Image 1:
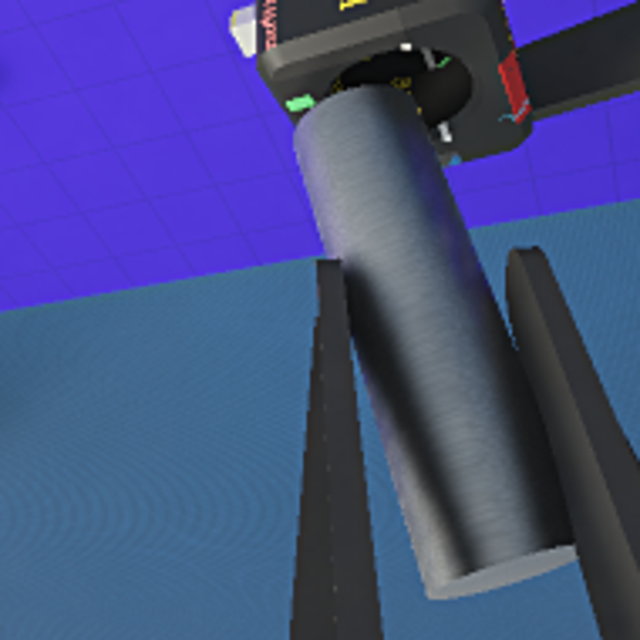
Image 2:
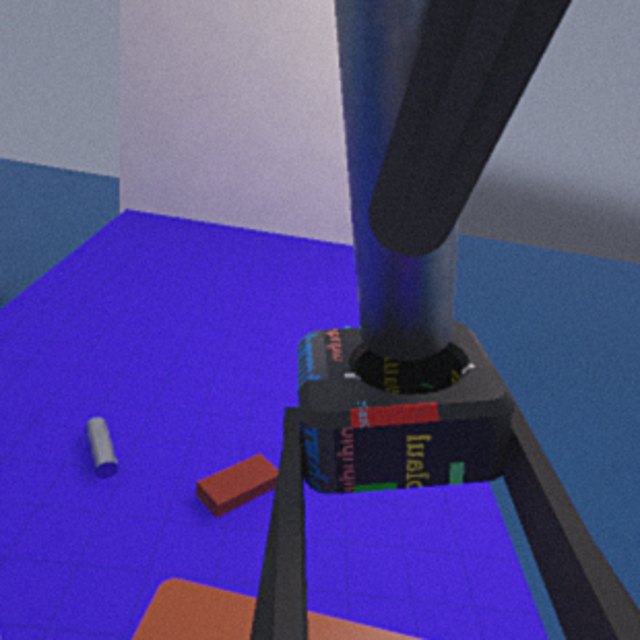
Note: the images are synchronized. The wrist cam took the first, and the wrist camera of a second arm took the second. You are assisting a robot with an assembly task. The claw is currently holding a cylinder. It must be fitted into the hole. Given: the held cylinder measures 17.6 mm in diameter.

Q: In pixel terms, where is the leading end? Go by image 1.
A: (355,128)

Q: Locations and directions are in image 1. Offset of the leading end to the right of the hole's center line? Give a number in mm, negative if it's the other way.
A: -6.7

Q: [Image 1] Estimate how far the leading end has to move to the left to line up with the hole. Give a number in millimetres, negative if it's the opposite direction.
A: -6.7

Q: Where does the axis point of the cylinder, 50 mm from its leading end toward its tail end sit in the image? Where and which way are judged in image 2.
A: (402,42)

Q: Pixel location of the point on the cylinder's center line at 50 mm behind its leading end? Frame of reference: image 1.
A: (485,497)

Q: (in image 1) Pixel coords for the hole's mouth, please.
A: (402,101)

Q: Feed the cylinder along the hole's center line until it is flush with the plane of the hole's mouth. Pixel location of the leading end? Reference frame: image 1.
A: (354,111)

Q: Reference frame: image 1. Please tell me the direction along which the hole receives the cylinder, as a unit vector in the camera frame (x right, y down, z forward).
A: [-0.05, -0.83, 0.55]

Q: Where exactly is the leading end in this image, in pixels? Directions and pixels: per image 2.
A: (405,329)

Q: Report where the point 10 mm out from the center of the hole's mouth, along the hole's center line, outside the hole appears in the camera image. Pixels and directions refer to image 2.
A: (409,311)

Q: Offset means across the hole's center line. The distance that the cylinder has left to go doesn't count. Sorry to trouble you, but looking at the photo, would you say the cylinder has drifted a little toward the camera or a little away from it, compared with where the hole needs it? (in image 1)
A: away

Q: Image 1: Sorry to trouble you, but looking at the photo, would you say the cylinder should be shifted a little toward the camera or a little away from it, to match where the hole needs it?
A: toward

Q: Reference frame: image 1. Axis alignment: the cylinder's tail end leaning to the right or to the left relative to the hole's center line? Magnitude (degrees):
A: right, 11 degrees

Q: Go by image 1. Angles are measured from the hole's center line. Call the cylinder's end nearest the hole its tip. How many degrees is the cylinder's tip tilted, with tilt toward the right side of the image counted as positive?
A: -11°

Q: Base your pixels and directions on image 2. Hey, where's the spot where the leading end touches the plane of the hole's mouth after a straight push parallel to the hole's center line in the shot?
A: (405,342)

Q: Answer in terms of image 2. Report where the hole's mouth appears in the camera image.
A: (408,360)

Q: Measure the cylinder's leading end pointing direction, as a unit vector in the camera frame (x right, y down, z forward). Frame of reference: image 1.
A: [-0.24, -0.80, 0.54]

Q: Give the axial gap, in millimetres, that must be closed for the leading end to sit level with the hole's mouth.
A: 2.8 mm

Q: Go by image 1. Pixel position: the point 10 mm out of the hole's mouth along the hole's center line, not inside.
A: (411,162)

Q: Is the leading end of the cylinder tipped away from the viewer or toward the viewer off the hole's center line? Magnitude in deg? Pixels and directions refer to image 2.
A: away, 11 degrees

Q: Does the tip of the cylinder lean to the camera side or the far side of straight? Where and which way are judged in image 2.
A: It leans to the far side, by 11°.

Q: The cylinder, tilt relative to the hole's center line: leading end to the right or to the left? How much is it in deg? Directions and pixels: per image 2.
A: right, 1 degree
